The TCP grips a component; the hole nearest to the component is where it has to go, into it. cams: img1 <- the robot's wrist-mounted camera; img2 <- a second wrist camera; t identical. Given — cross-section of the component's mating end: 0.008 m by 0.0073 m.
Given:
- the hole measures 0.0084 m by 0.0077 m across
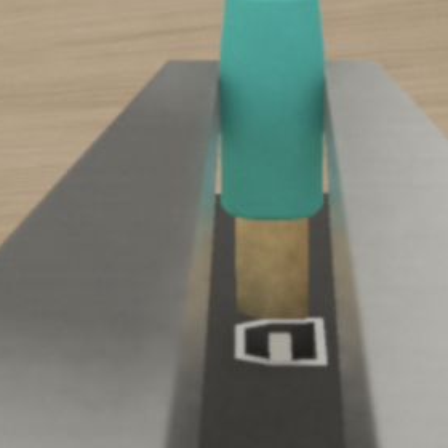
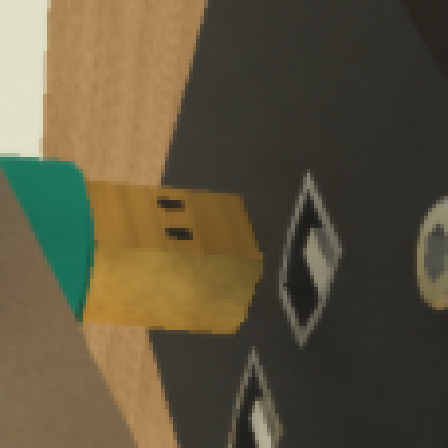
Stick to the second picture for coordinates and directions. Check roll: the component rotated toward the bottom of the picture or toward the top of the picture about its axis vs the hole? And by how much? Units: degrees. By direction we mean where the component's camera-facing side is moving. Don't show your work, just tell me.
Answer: Down, 1 deg

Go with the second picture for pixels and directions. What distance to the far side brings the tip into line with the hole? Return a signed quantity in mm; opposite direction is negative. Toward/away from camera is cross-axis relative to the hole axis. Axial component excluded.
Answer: 0

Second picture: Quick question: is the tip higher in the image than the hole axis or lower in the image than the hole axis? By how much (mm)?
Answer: Lower, 1 mm

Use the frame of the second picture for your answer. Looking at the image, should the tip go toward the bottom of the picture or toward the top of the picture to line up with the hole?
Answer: Up
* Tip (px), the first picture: x=272, y=302
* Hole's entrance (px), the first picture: x=280, y=341
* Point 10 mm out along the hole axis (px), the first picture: x=280, y=254
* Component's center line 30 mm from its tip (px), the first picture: x=272, y=29
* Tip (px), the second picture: x=241, y=269
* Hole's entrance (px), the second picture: x=307, y=264
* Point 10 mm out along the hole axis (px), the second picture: x=168, y=251
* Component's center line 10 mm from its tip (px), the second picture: x=102, y=256
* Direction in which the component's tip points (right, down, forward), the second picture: [0.99, 0.09, 0.15]
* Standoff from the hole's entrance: 5 mm
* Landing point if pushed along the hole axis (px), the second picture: x=304, y=275
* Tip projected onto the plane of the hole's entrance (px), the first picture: x=272, y=341
